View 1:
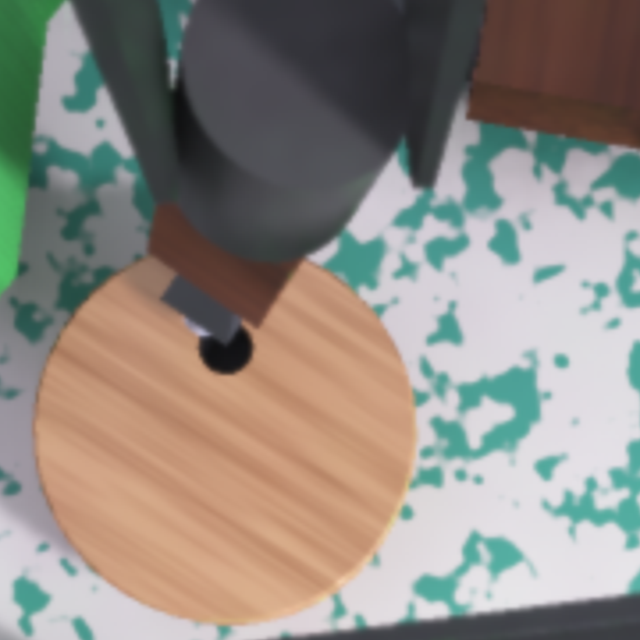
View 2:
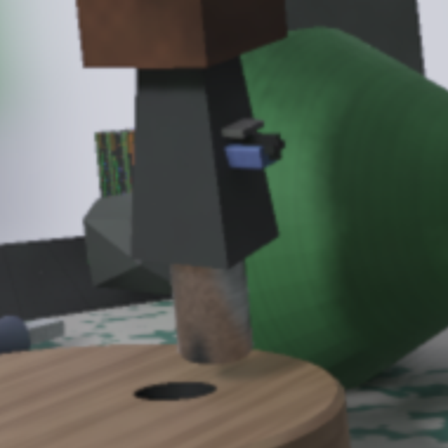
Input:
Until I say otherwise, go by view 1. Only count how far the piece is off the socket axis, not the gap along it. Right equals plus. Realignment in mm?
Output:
3.0 mm
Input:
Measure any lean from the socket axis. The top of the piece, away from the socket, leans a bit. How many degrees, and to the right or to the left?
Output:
11° to the right
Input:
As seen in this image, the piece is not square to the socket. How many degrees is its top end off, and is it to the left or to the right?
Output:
11 degrees, to the right
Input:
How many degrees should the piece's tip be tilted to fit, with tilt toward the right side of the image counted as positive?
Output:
11°
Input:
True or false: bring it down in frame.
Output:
True
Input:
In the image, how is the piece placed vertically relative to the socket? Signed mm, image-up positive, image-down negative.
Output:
+5.0 mm
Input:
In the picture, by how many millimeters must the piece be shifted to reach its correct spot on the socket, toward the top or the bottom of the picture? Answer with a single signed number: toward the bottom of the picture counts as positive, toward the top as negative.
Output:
+5.0 mm
